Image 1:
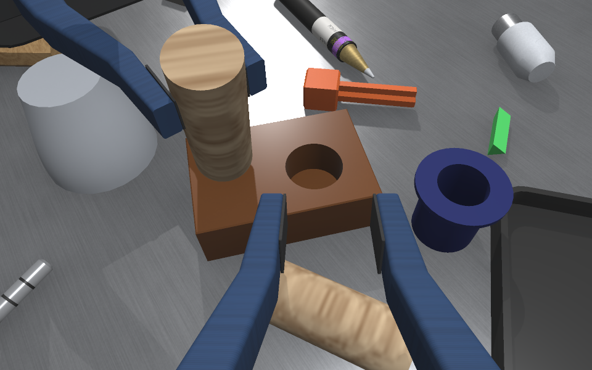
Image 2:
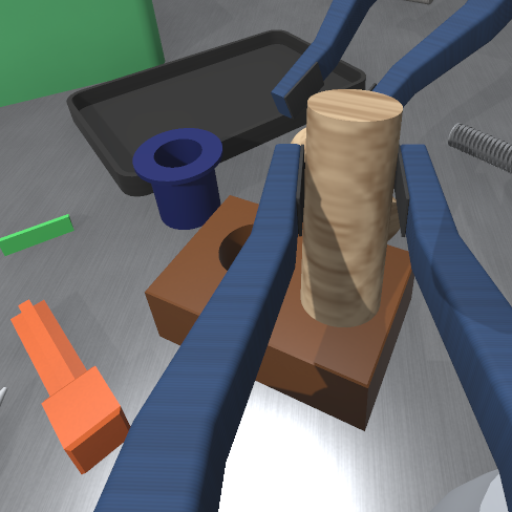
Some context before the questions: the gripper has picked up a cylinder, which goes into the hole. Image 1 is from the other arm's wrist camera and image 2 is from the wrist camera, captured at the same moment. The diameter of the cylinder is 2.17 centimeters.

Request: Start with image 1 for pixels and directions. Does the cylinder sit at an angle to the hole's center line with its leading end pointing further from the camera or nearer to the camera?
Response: further
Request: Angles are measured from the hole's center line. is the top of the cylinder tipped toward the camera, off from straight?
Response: yes
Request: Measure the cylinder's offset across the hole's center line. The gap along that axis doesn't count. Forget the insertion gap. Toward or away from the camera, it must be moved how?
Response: Toward the camera
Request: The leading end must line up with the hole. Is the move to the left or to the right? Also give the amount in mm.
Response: 33.8 mm right
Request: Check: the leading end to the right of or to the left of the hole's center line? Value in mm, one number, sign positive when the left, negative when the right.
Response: 33.8
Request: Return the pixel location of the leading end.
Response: [223, 155]
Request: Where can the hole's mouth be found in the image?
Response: [314, 165]
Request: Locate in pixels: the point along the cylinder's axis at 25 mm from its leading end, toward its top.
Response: [216, 120]
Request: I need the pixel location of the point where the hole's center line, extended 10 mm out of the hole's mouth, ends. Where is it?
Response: [314, 148]
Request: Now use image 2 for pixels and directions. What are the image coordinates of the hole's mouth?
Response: [253, 249]
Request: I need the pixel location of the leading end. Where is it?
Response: [340, 297]
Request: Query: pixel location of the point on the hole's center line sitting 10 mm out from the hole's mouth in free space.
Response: [250, 226]
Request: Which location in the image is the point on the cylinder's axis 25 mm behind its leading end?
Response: [346, 219]
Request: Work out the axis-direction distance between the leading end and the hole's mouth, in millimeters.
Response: 5.0
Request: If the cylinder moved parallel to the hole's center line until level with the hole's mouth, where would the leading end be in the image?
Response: [340, 308]
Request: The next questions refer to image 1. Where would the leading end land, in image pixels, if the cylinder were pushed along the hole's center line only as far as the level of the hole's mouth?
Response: [225, 163]
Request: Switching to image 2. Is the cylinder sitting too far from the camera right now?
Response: No
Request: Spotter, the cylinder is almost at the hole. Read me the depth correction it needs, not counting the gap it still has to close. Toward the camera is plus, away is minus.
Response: -24.4 mm
